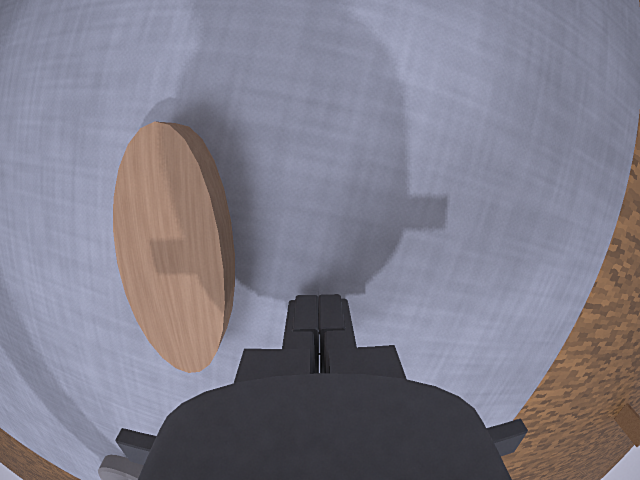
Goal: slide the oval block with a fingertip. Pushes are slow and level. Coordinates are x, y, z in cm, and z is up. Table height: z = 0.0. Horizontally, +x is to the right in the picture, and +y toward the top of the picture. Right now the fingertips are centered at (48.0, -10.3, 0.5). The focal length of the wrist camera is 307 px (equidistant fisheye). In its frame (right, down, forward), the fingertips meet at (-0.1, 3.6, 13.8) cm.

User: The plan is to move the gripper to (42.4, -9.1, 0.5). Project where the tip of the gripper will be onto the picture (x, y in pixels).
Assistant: (196, 295)

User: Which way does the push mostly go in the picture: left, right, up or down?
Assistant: left

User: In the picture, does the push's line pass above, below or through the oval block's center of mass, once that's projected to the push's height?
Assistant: Below it

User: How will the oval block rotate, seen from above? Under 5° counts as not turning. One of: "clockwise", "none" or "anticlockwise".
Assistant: clockwise

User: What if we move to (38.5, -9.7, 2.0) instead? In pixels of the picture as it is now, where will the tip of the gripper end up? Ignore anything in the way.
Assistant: (117, 317)

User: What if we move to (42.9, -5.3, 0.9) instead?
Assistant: (192, 217)
